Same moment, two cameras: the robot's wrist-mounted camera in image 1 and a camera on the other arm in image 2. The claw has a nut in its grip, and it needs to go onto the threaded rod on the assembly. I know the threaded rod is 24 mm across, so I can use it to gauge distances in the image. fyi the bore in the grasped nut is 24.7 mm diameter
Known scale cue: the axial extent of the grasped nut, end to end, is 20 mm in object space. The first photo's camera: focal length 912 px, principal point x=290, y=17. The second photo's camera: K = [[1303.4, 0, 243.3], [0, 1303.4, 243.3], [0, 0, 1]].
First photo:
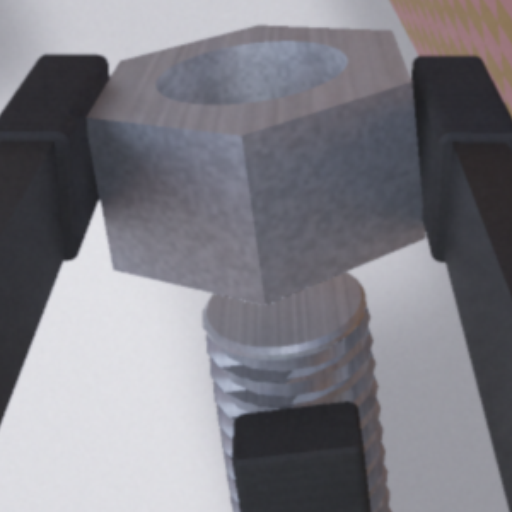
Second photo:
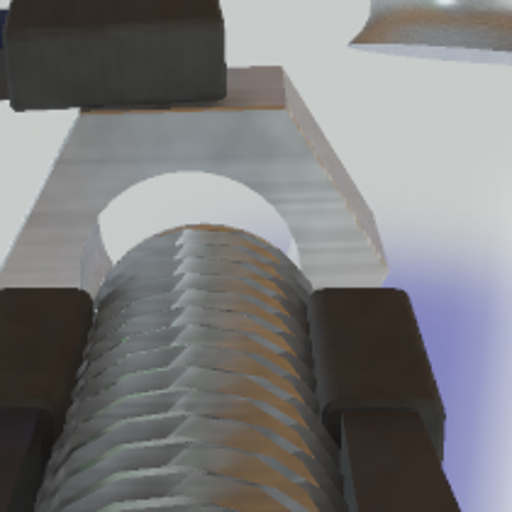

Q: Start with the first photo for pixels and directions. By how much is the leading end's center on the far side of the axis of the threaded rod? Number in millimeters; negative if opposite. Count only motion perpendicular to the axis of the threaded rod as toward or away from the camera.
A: -2.1
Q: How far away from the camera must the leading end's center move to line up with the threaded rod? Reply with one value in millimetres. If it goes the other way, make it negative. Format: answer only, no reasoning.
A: 2.1
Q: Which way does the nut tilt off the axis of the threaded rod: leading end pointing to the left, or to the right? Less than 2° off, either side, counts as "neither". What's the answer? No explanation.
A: neither
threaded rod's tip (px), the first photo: x=283, y=300
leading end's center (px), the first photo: x=271, y=214
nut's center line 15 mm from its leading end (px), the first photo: x=256, y=109
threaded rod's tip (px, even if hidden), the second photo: x=205, y=329
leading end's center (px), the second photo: x=190, y=277
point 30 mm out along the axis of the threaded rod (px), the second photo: x=212, y=230
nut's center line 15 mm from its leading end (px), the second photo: x=195, y=233
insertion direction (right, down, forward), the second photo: [0.00, 0.34, -0.94]
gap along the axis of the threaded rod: 14.3 mm
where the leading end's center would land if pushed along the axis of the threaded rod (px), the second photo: x=185, y=329
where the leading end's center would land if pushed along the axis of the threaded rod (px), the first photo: x=283, y=308
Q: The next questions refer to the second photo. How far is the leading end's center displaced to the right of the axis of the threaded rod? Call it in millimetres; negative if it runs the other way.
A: -2.1
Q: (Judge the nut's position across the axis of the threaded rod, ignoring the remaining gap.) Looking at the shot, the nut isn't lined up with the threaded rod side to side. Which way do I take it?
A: Right
